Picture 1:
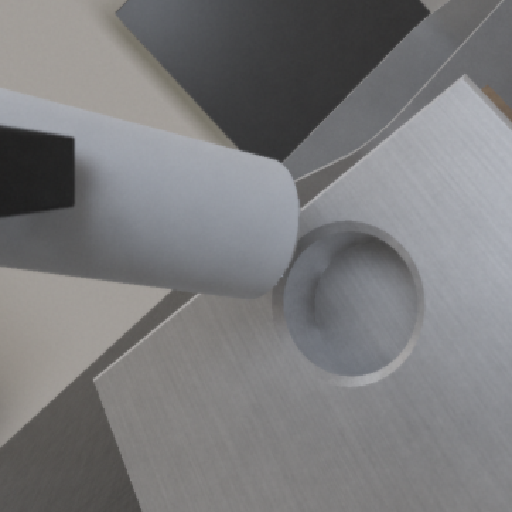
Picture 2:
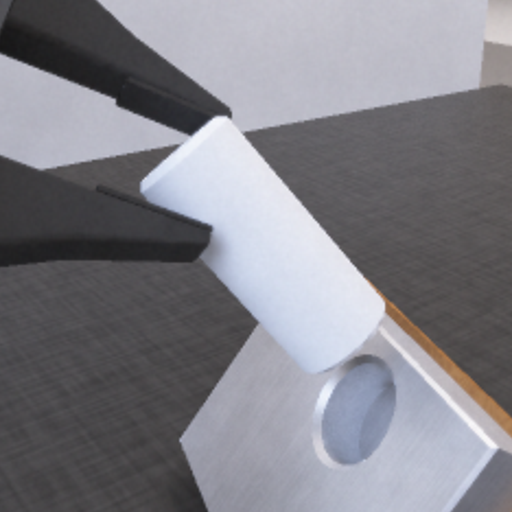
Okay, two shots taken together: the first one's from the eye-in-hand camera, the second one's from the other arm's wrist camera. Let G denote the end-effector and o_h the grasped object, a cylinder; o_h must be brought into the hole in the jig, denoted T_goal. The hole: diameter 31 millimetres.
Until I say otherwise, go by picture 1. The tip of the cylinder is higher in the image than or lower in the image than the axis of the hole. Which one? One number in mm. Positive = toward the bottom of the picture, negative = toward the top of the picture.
-10.5
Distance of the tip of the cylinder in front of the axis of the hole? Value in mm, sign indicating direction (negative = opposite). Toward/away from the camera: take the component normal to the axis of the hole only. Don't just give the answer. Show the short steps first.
Picture 1: leading end at [262, 229], hole at [342, 301]
Picture 2: leading end at [347, 340], hole at [352, 410]
Let g be the gap along the axis, d the offset away from picture 1's camera, and s the offset downward in picture 1
s ≈ -10.5 mm
In picture 1 it looks 18.4 mm out along the axis: 0.4 g + 0.91 d + 0.08 s = 18.4
In picture 2 it looks 8.9 mm out along the axis: 0.77 g + 0.24 d + 0.59 s = 8.9
Solving: g = 15.1 mm, d = 14.5 mm
=> -14.5
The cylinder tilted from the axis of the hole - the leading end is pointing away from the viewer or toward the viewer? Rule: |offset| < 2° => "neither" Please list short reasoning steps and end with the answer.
Leading end at [262, 229]
30 mm back along its center line: [132, 203]
If it were straight, that would be at [176, 202]
The difference has a component of 52.9 px away from the viewer
At about 4.15 px/mm, that's 52.9 / 4.15 = 12.7 mm
Its rear end leans asin(12.7 / 30) = 25° that way, so its leading end points toward the viewer
=> Toward
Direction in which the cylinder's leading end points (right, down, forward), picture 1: [0.86, 0.20, 0.47]
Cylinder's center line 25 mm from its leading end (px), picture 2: [290, 275]
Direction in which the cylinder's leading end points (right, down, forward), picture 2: [0.63, 0.73, 0.25]
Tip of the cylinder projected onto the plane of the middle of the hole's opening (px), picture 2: [384, 358]
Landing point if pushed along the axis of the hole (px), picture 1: [295, 240]
